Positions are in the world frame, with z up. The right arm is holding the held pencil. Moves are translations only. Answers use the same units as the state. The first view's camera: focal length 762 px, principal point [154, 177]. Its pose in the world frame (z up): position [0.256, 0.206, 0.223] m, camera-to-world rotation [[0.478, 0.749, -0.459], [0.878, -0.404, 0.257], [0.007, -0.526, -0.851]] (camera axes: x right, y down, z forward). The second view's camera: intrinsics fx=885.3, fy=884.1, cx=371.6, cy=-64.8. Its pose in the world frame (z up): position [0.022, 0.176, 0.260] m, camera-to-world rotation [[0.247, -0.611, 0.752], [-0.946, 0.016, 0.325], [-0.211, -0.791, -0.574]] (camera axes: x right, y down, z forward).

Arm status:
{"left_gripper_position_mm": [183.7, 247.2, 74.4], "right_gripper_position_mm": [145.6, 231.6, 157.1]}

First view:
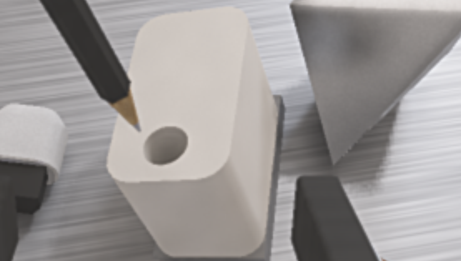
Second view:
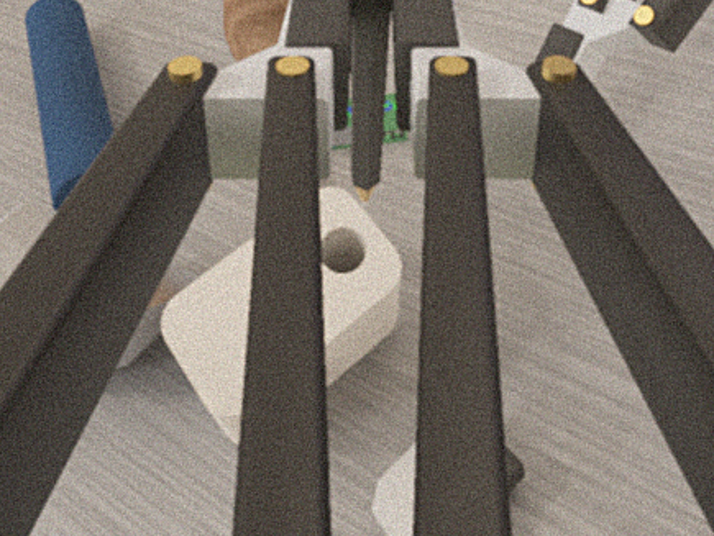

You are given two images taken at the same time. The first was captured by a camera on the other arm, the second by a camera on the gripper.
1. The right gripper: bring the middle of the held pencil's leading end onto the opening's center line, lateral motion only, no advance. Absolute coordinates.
[138.5, 236.4, 156.9]
